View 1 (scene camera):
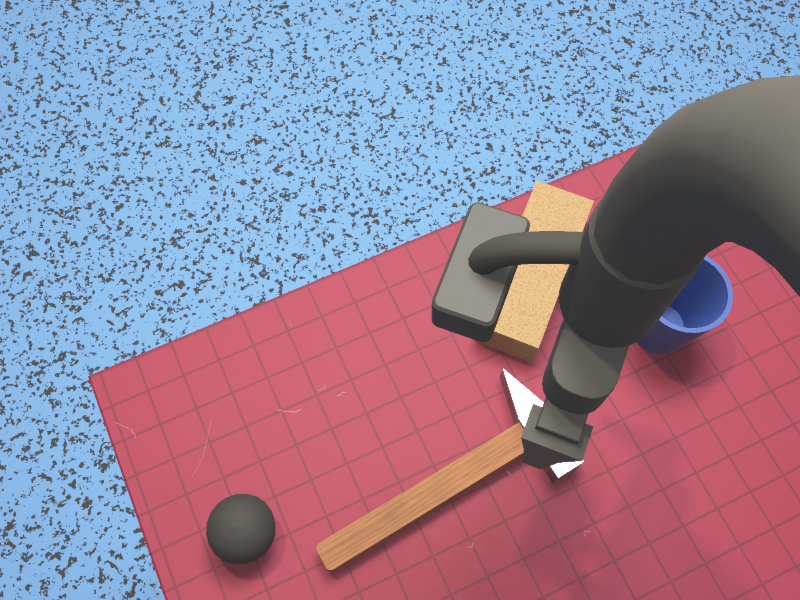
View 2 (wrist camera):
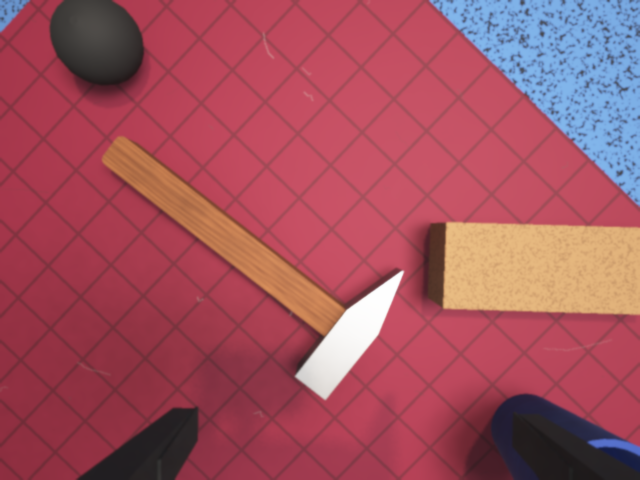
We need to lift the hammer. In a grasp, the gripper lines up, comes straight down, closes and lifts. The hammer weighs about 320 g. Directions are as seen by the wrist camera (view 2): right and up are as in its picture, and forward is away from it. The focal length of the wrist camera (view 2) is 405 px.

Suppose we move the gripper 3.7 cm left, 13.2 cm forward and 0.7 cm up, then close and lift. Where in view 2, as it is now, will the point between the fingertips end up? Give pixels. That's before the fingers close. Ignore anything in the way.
[277, 318]

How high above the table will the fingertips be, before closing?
0.9 cm

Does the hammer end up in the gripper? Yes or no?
No
